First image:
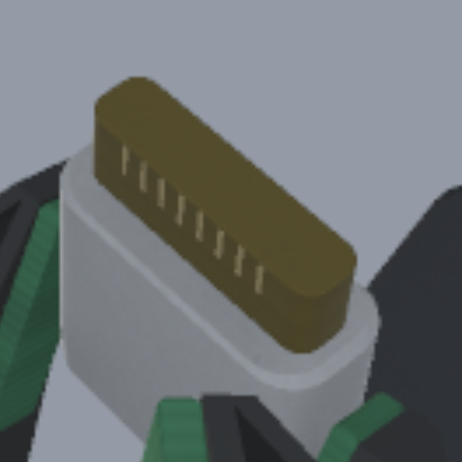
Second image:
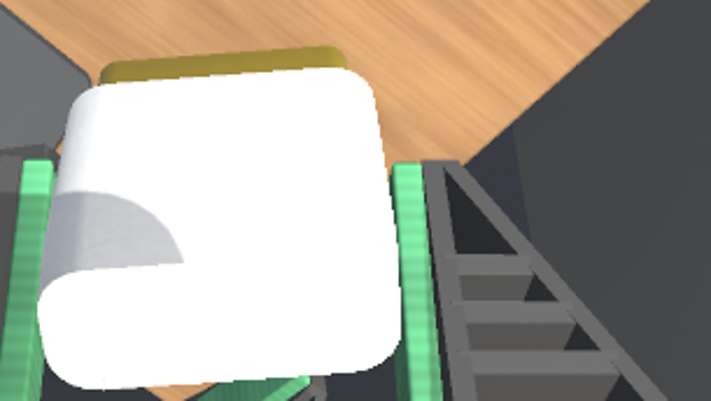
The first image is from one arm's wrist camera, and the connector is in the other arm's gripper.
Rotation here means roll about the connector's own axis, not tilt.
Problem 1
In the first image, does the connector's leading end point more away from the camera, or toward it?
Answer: Toward

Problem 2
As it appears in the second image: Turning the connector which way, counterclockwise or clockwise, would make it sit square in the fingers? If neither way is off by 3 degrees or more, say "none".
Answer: Clockwise
